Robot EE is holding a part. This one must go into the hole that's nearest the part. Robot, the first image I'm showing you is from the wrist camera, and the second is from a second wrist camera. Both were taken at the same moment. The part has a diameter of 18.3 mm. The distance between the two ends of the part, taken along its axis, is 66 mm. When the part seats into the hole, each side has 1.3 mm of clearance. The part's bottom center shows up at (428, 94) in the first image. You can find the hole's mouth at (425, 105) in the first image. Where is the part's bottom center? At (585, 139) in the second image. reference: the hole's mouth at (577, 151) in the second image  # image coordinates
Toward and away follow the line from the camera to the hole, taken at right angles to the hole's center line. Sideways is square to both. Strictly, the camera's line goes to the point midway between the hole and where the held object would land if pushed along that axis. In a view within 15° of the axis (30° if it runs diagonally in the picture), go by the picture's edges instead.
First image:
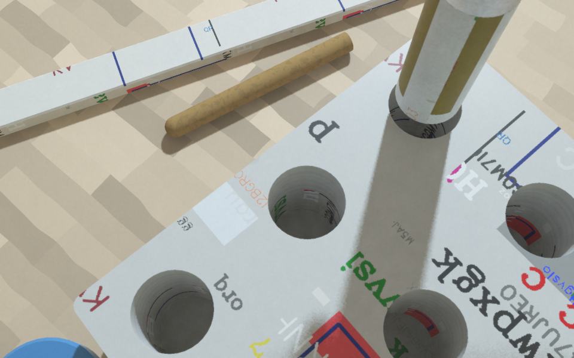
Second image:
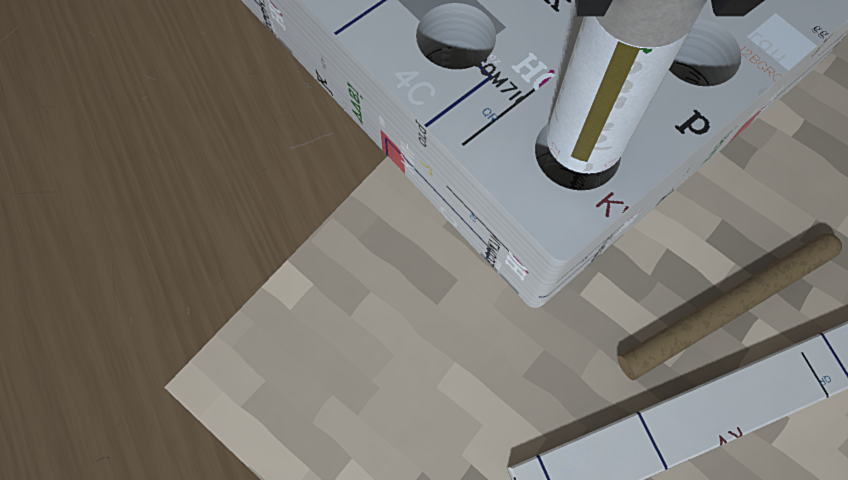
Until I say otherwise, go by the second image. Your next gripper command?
It's lined up and straight, so push it straight in.
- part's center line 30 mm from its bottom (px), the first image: (457, 31)
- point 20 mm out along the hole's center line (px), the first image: (441, 68)
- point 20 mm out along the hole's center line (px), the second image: (597, 108)
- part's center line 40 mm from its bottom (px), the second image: (631, 32)
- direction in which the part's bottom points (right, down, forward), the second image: [0.01, 0.36, 0.93]
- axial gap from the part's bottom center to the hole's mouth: 6.1 mm
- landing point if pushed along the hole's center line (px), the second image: (579, 151)
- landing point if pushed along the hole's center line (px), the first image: (423, 105)
